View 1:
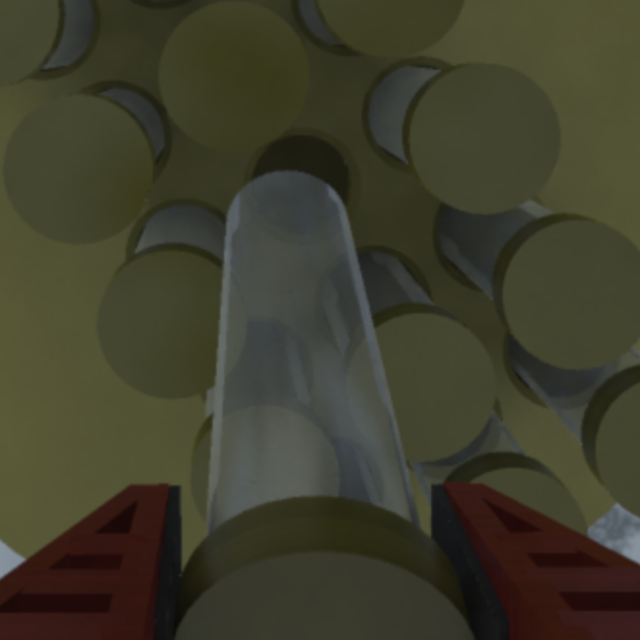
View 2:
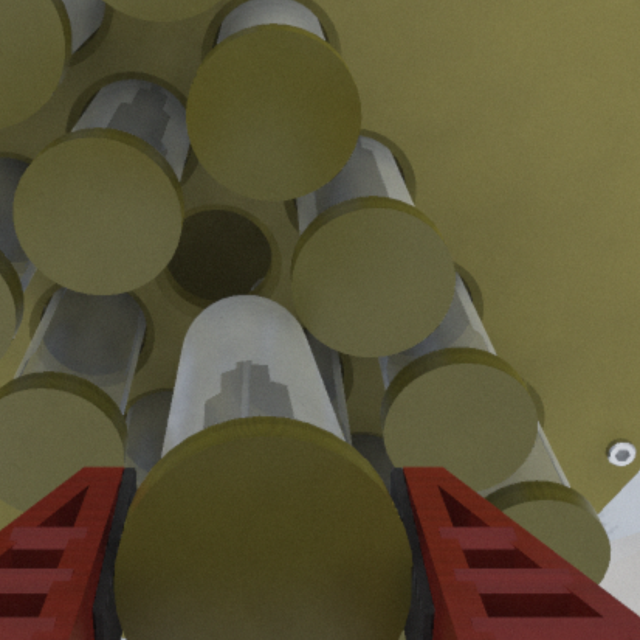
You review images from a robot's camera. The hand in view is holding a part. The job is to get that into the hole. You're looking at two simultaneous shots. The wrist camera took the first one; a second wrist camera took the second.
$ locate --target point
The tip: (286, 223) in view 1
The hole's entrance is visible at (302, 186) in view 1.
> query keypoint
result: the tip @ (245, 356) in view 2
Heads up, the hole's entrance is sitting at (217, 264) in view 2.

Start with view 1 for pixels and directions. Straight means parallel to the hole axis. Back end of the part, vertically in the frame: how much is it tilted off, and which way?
15°, down

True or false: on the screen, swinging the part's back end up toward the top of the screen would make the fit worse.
False

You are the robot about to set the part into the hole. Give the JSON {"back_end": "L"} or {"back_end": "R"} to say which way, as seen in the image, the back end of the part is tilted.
{"back_end": "L"}

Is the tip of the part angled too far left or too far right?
Too far right
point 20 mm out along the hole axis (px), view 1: (311, 203)
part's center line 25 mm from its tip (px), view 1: (293, 301)
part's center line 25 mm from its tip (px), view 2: (248, 398)
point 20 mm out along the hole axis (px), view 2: (212, 306)
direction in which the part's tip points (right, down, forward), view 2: [-0.04, -0.10, 0.99]
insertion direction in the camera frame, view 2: [0.00, -0.36, 0.93]
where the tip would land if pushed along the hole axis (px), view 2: (248, 265)
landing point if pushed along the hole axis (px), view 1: (273, 185)

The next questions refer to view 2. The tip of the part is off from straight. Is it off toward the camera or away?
away

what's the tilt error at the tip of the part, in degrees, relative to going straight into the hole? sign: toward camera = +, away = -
-15°
